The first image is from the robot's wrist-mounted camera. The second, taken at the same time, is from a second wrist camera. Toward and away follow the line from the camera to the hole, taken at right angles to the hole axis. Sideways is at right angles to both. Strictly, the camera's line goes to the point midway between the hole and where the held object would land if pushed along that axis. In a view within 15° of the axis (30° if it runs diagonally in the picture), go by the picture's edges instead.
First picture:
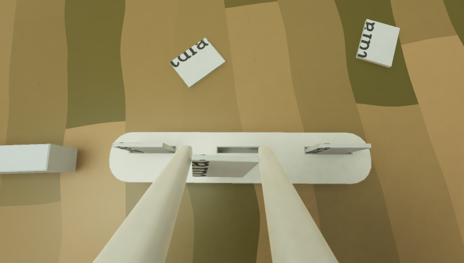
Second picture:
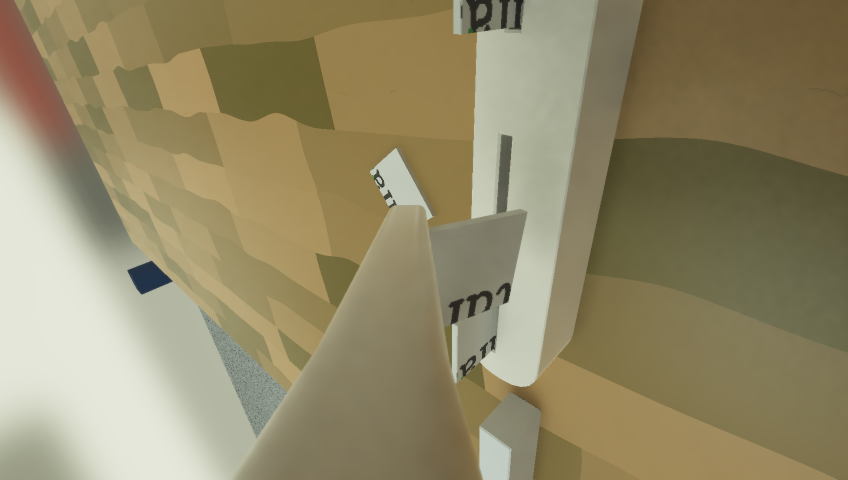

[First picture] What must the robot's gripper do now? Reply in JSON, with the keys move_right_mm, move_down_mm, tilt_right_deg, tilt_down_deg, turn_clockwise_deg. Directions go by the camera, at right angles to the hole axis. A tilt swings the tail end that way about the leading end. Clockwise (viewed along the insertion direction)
{"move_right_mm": 11.0, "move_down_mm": -13.7, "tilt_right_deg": -10, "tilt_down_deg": 10, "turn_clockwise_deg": 0}

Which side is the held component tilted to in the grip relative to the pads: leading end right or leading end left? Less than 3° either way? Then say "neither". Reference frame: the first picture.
Left
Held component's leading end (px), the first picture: (217, 174)
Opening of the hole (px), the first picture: (239, 150)
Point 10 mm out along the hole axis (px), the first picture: (240, 147)
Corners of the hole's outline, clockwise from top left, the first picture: (217, 146), (262, 147), (262, 153), (217, 152)
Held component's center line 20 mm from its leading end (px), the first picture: (222, 165)
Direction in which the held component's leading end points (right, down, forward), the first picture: [-0.15, 0.36, 0.92]
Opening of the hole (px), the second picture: (502, 182)
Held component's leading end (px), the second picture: (514, 257)
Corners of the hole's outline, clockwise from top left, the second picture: (499, 134), (511, 137), (504, 226), (494, 222)
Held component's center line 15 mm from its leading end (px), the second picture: (468, 271)
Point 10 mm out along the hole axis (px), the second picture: (479, 195)
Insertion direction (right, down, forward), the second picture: [0.69, -0.39, 0.61]
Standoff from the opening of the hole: 13.6 mm
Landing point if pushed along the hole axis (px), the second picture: (544, 235)
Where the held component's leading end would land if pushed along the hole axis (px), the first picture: (219, 175)
